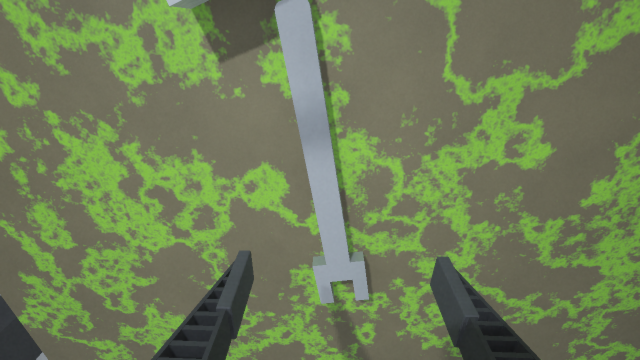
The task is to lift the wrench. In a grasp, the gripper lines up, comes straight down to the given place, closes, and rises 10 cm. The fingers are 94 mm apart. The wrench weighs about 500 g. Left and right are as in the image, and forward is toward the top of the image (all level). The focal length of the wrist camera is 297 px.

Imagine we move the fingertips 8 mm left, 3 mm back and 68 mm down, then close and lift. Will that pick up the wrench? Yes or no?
No

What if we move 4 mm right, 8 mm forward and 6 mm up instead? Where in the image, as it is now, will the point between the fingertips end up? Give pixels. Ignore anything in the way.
[350, 264]

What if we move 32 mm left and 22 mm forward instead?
[278, 233]
